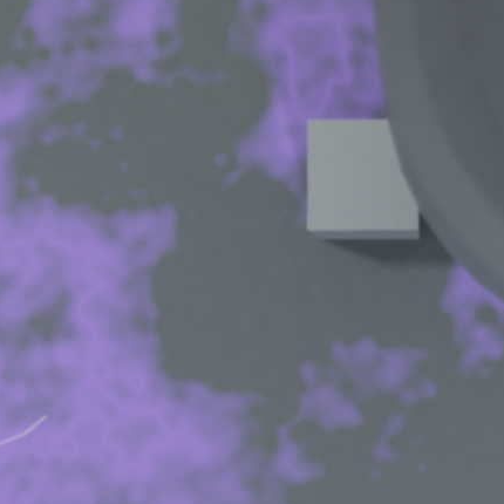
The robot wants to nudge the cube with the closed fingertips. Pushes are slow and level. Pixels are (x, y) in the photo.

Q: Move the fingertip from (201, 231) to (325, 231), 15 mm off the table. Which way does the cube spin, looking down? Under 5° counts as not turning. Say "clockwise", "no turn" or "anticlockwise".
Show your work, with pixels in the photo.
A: In the photo, it goes mostly right.
The center of mass is at (366, 182).
The push's line passes below the center of mass.
Pushing right, below the center of mass, turns it counterclockwise.
Answer: anticlockwise
